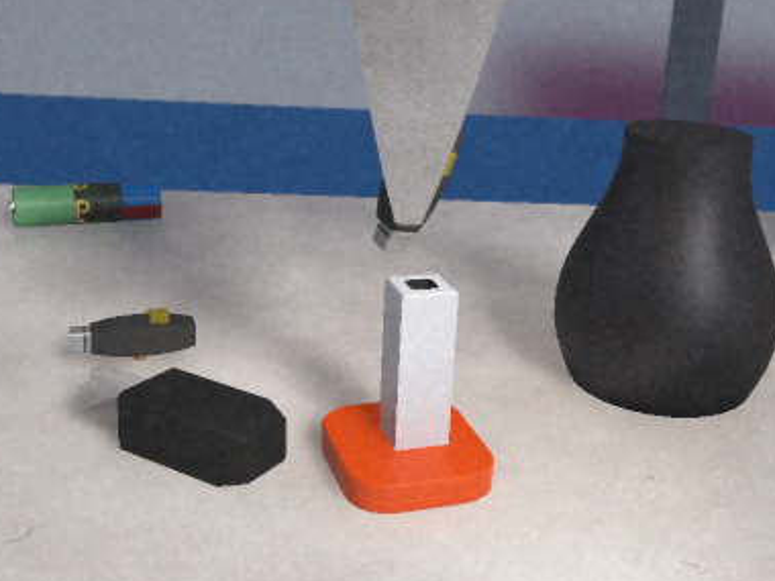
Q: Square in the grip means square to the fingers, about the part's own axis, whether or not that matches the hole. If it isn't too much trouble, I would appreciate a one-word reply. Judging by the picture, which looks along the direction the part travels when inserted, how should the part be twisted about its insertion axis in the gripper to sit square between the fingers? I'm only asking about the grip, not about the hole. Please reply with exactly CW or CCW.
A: CW
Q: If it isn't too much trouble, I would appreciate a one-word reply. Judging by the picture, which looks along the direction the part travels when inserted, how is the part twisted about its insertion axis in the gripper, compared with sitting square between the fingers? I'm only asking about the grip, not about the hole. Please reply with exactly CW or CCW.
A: CCW
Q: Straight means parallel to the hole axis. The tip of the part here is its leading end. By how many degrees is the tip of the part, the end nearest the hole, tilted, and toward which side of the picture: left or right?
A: 18° to the left
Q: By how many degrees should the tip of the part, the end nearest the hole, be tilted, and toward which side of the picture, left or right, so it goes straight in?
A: 18° to the right
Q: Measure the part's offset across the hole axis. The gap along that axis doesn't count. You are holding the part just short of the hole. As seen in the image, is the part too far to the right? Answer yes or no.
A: No
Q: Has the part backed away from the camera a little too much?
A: No
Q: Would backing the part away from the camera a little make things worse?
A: No
